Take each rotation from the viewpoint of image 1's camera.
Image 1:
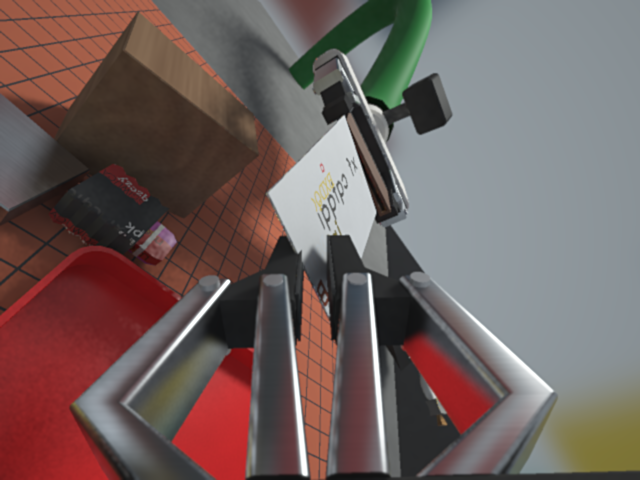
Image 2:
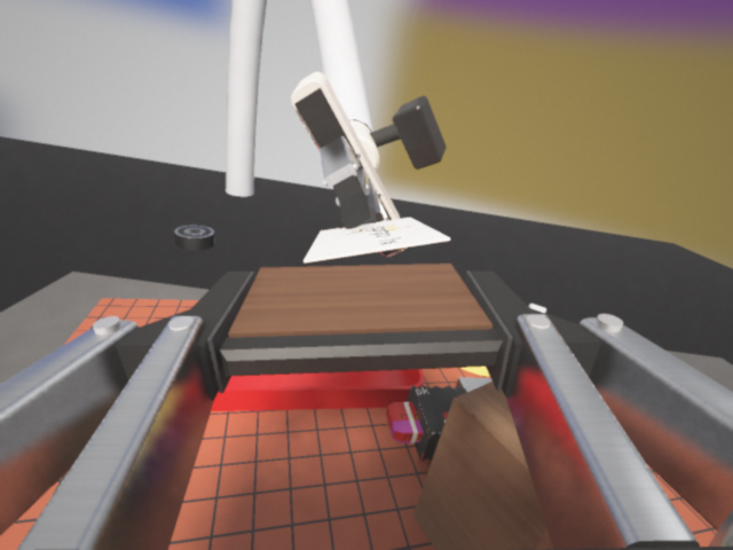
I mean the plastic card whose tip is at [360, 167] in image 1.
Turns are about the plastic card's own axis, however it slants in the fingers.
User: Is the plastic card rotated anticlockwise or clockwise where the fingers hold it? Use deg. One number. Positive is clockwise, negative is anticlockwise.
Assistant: -22
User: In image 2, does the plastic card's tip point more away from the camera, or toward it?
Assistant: toward
